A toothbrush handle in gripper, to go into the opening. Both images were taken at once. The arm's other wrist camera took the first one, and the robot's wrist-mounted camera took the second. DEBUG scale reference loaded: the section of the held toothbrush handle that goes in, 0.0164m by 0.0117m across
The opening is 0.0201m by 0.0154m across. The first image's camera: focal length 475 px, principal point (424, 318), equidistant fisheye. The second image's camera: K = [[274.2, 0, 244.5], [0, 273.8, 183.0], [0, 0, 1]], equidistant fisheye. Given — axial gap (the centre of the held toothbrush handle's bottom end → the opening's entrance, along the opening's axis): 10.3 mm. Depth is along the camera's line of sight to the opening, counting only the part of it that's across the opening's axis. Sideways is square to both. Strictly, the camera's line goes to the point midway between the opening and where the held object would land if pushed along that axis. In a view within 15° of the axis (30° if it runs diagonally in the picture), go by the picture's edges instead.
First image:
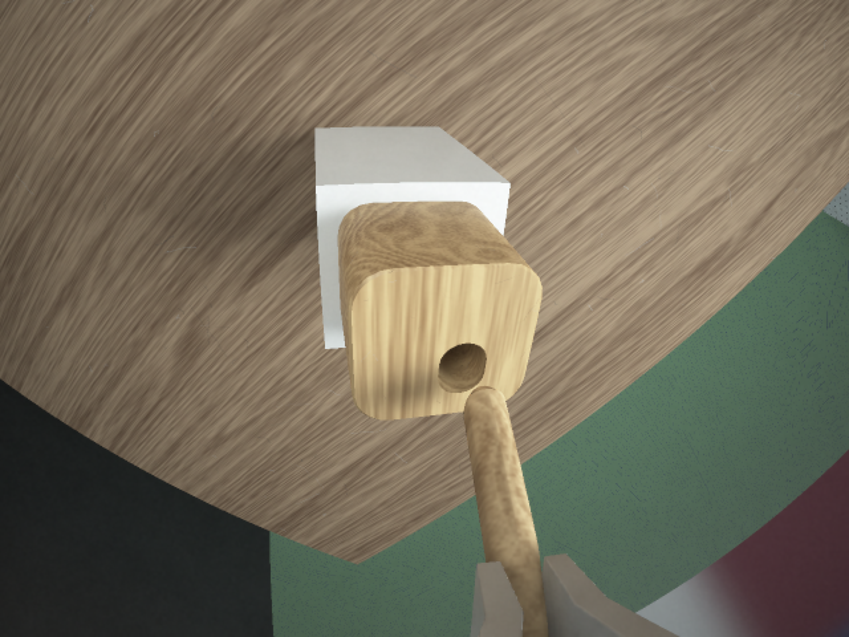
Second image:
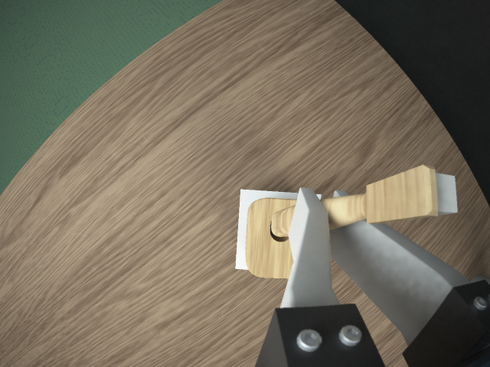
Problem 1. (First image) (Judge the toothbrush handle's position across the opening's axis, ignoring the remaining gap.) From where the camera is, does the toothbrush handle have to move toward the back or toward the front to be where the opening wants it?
front

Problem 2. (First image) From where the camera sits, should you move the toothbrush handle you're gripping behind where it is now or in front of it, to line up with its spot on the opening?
In front
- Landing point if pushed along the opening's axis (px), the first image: (471, 374)

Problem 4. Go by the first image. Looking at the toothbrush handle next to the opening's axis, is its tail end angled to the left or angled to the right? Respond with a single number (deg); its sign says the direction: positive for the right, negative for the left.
-10

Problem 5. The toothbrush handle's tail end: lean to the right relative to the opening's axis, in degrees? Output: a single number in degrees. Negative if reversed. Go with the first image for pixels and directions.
-10
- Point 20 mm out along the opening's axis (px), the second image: (286, 230)
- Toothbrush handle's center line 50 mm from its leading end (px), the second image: (307, 218)
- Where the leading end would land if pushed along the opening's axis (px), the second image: (276, 223)

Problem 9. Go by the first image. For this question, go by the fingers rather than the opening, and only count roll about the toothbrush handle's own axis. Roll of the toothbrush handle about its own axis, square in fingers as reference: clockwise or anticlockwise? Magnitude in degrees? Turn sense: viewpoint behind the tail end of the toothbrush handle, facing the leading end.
0°

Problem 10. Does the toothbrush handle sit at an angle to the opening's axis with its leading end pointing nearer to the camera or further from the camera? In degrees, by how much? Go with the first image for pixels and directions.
Nearer, 4°

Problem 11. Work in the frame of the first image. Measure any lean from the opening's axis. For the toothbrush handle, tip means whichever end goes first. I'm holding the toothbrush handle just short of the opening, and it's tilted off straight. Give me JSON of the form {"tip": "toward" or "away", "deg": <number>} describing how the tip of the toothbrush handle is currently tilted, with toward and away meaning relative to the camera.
{"tip": "toward", "deg": 4}
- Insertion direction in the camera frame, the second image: [-0.01, 0.08, 1.00]
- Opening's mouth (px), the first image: (462, 369)
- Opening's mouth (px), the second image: (281, 227)
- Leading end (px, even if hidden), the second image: (278, 224)
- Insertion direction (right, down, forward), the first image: [-0.21, -0.55, 0.81]
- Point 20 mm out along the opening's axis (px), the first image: (481, 413)
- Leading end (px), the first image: (481, 396)
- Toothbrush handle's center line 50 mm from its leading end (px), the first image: (511, 552)
